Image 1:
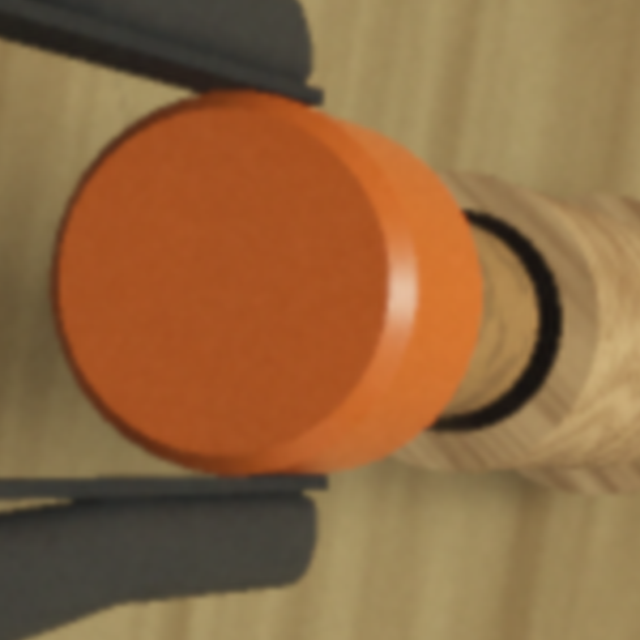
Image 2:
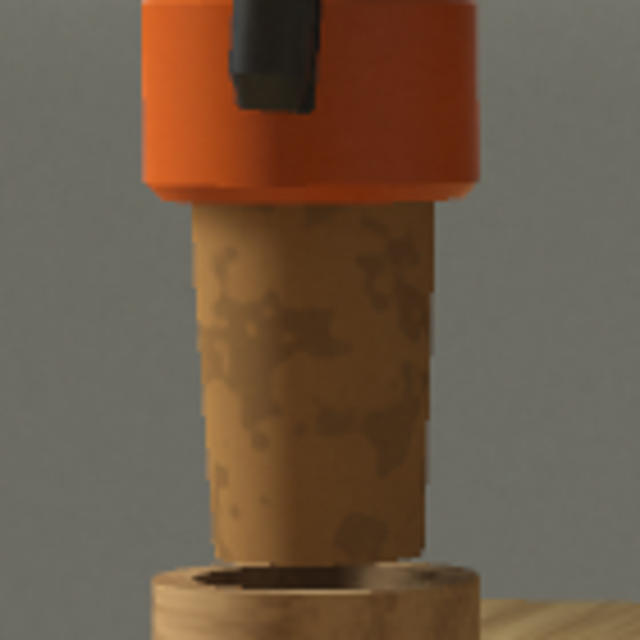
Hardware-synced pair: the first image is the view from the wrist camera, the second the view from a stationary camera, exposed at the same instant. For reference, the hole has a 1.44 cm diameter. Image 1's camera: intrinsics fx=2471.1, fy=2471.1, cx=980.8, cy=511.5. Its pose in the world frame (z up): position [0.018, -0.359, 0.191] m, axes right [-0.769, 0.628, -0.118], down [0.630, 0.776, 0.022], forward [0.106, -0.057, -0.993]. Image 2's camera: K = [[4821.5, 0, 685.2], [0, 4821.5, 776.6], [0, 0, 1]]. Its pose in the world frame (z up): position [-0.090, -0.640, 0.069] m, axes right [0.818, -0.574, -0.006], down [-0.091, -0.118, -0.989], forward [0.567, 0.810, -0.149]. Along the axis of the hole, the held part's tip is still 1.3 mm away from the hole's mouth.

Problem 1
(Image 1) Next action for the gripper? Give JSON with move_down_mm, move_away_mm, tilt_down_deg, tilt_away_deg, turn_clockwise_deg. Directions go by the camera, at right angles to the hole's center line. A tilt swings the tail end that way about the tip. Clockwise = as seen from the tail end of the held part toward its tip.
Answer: {"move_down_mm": 0.0, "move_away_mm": -0.3, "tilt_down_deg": 0, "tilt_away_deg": 0, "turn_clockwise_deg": 0}
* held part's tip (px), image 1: [443, 318]
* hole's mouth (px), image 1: [453, 321]
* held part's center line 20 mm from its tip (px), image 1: [321, 298]
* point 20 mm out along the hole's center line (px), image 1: [334, 301]
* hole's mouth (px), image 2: [315, 576]
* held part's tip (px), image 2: [319, 555]
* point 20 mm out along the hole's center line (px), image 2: [309, 233]
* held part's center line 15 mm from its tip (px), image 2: [314, 297]
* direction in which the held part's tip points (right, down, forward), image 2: [0.01, 0.99, 0.15]
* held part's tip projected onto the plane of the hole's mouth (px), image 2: [319, 577]
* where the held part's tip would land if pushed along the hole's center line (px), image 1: [449, 319]
